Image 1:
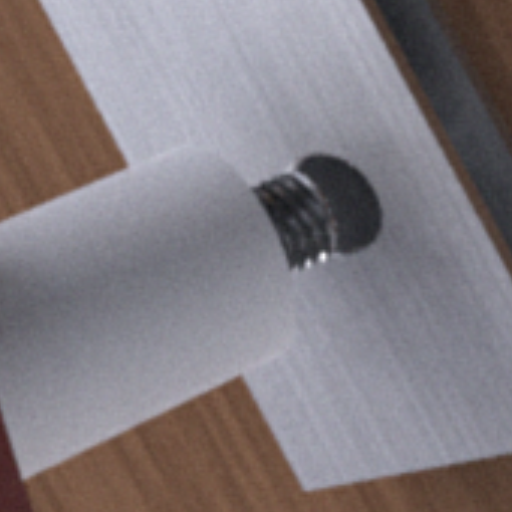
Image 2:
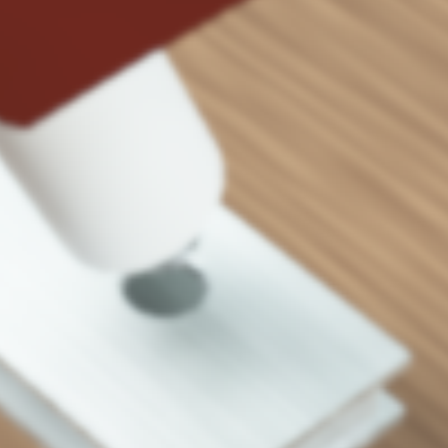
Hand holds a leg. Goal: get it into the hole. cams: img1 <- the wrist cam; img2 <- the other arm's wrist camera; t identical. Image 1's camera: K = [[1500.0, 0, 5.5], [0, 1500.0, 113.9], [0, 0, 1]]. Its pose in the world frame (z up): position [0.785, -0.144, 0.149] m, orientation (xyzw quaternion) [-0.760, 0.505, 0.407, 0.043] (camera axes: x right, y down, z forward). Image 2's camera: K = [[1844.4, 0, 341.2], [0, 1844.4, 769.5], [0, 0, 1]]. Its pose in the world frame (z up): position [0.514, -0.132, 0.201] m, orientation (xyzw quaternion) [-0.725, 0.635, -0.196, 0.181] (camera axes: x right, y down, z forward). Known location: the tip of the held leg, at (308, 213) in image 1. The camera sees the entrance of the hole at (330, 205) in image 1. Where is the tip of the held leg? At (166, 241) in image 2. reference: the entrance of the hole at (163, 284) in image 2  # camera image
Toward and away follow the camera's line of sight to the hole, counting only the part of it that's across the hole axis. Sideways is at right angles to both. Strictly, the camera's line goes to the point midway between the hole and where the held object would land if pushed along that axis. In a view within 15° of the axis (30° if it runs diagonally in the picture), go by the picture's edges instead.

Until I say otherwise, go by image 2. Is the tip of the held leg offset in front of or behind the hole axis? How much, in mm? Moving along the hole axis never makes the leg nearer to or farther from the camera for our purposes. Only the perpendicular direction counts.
1.9 mm behind
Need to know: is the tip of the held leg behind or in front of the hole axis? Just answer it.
behind
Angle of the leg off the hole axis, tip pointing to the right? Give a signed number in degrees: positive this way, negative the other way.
21
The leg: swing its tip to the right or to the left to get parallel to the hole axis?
left
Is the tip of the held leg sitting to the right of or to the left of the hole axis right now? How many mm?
0.5 mm right
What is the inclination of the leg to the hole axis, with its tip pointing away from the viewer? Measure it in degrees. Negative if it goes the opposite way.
10
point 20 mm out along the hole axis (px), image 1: (224, 285)
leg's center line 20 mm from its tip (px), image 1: (144, 288)
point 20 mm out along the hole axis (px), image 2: (159, 163)
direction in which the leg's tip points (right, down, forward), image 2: [0.29, 0.32, 0.90]
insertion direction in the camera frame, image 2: [-0.06, 0.51, 0.86]
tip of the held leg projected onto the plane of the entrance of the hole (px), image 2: (167, 273)
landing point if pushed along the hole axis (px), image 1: (337, 192)
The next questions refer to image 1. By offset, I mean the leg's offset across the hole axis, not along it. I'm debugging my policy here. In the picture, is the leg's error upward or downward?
Upward
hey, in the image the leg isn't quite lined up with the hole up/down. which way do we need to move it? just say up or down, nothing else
down
